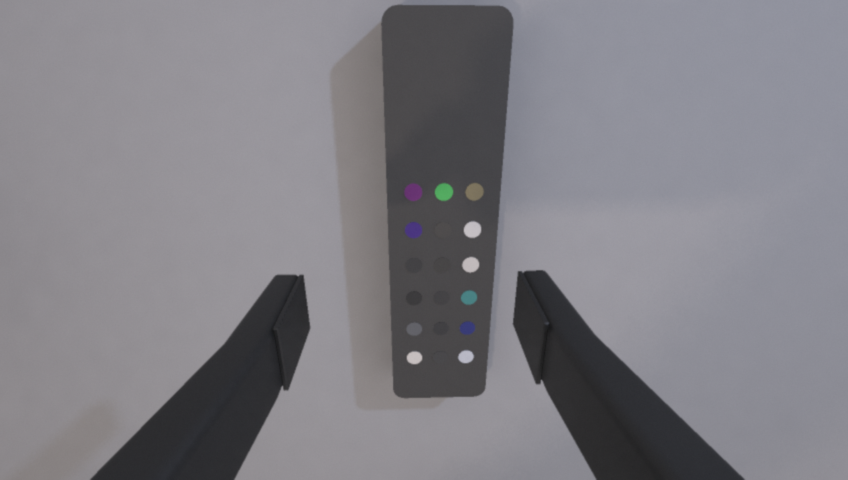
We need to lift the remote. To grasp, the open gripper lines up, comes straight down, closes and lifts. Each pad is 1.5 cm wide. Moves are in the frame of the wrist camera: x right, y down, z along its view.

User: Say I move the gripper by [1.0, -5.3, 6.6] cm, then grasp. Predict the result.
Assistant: It's held firmly, and lifts cleanly.

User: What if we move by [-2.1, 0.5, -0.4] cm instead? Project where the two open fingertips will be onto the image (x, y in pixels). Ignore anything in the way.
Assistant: [214, 326] and [431, 321]

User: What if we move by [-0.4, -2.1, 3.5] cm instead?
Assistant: [323, 220] and [479, 218]
